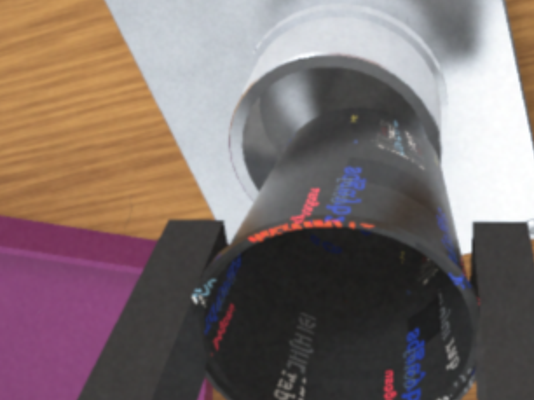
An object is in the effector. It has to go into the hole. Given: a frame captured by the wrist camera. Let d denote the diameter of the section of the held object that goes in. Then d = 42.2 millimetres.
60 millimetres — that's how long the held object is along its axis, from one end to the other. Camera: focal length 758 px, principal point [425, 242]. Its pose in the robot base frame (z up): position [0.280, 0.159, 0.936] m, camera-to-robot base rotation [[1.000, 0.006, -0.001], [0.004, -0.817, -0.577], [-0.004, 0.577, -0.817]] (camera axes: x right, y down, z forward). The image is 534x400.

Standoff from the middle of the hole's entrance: 1.8 mm
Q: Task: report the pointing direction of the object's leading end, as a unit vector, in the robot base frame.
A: [0.00, 0.00, -1.00]
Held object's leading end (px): [361, 183]
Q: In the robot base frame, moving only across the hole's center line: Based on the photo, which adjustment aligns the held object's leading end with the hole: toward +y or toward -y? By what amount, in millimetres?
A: +y, 7.1 mm
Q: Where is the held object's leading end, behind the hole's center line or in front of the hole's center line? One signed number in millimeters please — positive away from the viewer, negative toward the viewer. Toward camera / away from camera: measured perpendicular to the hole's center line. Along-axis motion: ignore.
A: 5.7
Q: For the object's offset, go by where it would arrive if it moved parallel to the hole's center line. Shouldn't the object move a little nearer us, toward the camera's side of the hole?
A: Yes
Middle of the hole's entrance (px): [335, 155]
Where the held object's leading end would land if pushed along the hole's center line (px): [361, 179]
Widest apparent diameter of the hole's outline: 188 px
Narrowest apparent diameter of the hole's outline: 162 px
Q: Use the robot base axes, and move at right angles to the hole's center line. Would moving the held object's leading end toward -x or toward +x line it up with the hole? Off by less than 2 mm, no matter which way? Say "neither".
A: -x
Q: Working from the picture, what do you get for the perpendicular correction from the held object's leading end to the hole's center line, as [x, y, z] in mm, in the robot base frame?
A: [-6.3, 7.1, 0.0]
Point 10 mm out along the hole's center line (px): [331, 175]
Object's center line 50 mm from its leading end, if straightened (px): [343, 310]
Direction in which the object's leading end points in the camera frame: [0.00, -0.58, 0.82]
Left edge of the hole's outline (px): [242, 137]
